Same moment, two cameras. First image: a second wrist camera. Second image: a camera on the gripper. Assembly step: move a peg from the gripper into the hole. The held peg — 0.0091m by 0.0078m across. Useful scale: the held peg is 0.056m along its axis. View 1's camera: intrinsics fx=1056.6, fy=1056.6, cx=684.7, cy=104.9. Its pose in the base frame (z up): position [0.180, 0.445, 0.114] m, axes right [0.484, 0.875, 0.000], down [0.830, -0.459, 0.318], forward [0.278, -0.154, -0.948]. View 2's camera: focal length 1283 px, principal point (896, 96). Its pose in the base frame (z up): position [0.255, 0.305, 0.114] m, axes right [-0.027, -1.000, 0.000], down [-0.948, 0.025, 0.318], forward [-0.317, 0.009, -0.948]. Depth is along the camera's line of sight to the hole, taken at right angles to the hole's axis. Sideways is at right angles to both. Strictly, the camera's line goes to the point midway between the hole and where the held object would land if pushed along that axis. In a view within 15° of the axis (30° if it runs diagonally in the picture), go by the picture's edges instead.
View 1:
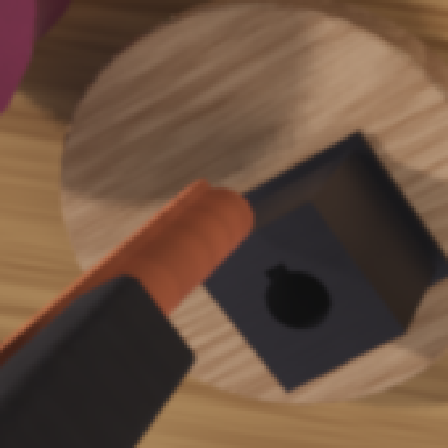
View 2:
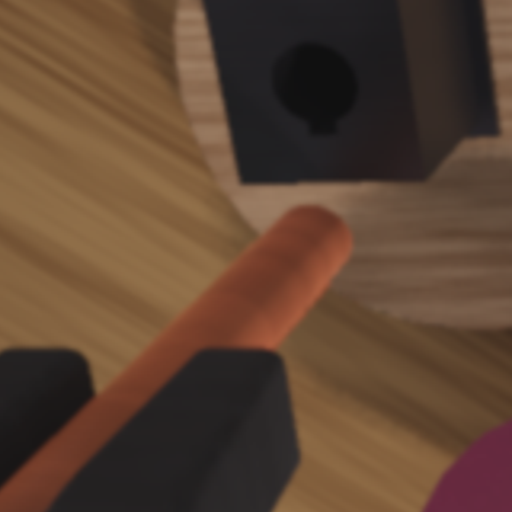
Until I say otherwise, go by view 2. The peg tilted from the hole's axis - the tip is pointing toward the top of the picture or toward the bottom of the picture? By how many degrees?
1 degree up
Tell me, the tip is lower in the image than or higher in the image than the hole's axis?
lower
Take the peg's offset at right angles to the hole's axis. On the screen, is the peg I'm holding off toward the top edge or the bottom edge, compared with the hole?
bottom
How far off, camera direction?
10 mm too far from the camera.
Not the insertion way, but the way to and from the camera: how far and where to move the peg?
10 mm closer to the camera
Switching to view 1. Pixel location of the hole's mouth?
(298, 300)
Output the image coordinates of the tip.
(221, 215)
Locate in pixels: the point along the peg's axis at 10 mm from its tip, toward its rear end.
(183, 251)
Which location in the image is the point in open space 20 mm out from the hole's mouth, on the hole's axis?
(238, 386)
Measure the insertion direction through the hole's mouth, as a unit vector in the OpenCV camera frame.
[0.00, -0.32, 0.95]
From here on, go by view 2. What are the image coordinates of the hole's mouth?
(314, 83)
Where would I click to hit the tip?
(313, 238)
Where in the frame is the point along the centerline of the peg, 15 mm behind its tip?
(248, 308)
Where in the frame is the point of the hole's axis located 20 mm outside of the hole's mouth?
(216, 153)
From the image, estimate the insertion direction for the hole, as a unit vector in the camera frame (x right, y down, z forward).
[0.00, -0.32, 0.95]
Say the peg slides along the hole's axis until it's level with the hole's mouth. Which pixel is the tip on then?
(329, 223)
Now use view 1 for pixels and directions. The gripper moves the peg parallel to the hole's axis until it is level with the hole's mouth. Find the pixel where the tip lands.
(234, 202)
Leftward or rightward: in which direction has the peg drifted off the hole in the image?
Leftward
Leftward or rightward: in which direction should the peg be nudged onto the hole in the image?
Rightward
